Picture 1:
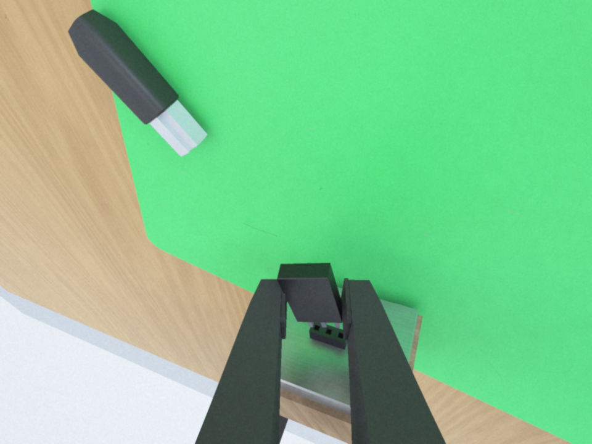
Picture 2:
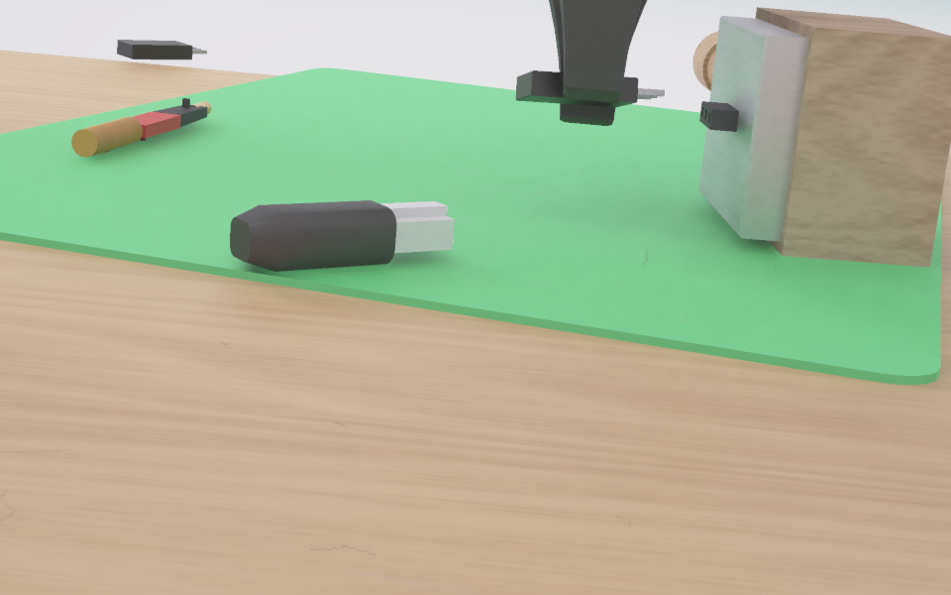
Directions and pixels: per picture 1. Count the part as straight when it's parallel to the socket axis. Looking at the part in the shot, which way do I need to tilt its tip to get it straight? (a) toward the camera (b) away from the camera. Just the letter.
b
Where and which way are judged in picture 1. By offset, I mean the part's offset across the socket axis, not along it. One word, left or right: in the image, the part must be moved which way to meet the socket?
right
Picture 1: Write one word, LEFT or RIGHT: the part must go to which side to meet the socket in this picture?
RIGHT
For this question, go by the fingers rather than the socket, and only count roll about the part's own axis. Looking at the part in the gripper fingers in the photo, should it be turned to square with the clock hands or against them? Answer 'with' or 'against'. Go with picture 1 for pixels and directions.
against
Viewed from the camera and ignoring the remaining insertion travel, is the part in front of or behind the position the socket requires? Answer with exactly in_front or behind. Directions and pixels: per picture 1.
in_front
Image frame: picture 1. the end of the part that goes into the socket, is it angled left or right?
right
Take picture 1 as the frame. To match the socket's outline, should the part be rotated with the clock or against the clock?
with
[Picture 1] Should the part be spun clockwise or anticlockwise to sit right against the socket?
clockwise
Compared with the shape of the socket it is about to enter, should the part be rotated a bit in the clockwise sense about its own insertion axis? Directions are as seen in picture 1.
Yes
